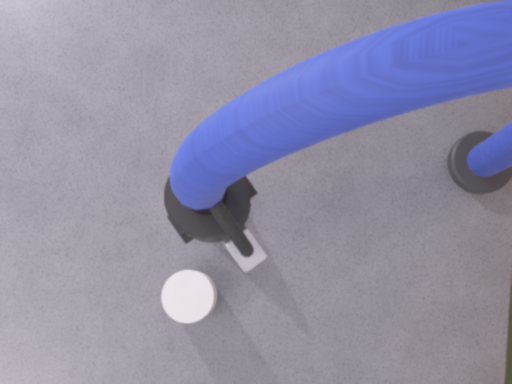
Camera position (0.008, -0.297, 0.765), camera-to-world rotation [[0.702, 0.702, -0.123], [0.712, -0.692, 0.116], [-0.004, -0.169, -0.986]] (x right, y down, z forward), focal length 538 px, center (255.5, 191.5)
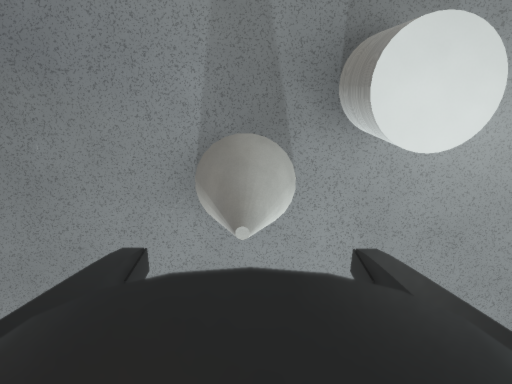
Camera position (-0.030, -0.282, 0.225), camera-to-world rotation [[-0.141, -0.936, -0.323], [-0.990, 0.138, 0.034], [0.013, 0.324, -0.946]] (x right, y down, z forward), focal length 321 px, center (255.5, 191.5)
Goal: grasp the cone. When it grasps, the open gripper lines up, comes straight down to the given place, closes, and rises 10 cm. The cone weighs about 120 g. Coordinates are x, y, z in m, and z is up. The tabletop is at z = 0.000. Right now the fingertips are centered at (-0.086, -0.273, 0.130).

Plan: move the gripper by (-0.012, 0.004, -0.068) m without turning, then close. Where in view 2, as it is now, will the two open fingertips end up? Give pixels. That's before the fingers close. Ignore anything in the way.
(184, 214) and (309, 215)

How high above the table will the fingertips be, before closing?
0.062 m

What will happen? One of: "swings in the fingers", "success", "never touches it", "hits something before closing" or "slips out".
success

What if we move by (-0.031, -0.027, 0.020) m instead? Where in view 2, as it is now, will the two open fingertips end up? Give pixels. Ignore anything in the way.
(239, 368) and (460, 367)

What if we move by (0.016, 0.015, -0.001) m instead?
(92, 220) and (302, 221)

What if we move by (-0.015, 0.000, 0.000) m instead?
(158, 295) and (353, 295)
